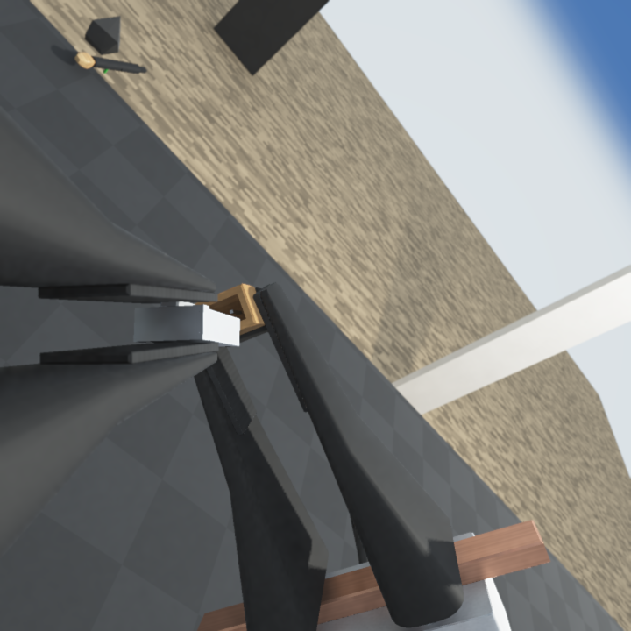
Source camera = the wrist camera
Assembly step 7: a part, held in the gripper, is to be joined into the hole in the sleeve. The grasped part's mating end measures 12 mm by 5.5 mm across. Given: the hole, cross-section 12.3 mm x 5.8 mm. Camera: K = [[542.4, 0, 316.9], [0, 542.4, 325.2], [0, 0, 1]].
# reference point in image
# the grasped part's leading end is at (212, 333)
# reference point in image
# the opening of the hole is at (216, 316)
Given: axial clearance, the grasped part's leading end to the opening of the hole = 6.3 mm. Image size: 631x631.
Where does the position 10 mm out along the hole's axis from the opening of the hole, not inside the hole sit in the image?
(196, 314)
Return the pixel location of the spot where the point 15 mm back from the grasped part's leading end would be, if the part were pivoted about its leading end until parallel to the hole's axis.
(178, 333)
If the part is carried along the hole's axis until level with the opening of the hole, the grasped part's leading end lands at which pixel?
(224, 333)
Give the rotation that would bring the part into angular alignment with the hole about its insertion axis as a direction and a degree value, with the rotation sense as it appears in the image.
anticlockwise 19 deg
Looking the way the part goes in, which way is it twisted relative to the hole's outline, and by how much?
Clockwise, 19°
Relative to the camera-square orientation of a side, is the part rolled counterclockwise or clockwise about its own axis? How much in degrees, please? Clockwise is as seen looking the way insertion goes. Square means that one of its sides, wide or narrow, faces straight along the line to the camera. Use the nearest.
counterclockwise, 13°
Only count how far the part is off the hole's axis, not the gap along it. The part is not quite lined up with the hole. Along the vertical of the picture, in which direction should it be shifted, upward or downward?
Upward
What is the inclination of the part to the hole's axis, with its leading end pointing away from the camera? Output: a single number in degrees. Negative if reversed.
-3
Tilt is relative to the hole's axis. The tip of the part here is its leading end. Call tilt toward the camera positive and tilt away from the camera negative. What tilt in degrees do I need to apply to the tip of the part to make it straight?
-3°
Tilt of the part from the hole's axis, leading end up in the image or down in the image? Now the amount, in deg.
down, 6°
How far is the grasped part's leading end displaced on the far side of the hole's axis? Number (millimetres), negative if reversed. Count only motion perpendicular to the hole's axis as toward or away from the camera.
-2.0
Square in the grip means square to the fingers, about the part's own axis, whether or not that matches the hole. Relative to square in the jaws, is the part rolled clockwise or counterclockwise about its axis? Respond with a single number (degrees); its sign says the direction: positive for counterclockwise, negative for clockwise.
1
